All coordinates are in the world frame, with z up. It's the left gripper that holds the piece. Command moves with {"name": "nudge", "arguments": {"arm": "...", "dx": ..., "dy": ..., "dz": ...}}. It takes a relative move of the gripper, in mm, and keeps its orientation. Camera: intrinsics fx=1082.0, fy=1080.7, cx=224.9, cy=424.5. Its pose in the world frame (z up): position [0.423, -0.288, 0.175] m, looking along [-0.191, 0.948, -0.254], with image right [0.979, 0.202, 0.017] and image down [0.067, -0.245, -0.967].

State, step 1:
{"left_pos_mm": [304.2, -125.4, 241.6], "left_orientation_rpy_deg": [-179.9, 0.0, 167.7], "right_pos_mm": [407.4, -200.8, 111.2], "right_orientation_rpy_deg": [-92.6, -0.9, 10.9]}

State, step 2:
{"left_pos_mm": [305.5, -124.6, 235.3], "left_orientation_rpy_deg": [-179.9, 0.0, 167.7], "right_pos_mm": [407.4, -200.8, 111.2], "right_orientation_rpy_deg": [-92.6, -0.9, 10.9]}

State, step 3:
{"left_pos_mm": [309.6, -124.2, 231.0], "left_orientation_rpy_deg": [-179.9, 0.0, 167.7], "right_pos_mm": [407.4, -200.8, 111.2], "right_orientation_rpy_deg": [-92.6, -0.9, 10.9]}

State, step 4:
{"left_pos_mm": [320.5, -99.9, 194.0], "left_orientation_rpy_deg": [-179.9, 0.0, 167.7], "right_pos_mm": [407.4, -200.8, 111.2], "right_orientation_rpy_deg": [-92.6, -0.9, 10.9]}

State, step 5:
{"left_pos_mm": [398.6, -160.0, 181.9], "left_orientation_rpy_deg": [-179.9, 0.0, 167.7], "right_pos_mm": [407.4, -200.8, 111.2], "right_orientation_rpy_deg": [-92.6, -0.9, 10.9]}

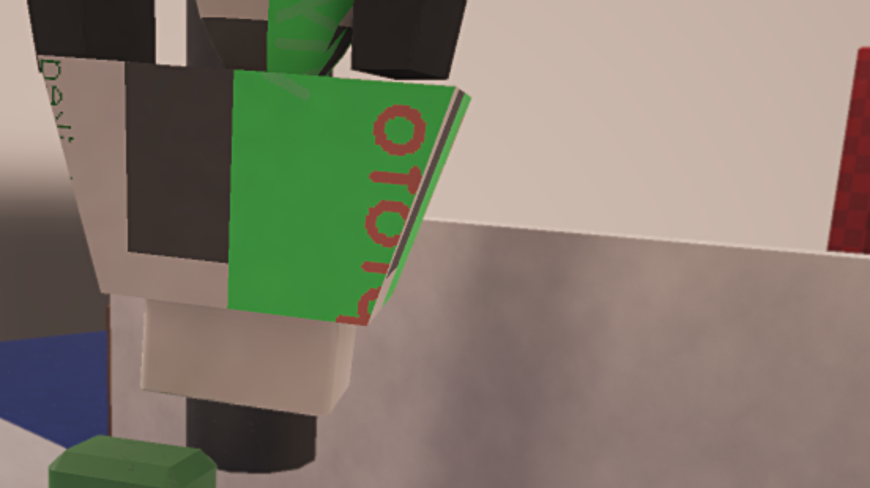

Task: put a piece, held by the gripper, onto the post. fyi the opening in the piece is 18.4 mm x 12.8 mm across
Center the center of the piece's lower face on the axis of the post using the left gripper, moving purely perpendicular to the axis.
{"name": "nudge", "arguments": {"arm": "left", "dx": -10.5, "dy": -13.8, "dz": 0.0}}
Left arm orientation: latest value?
[-179.9, 0.0, 167.7]
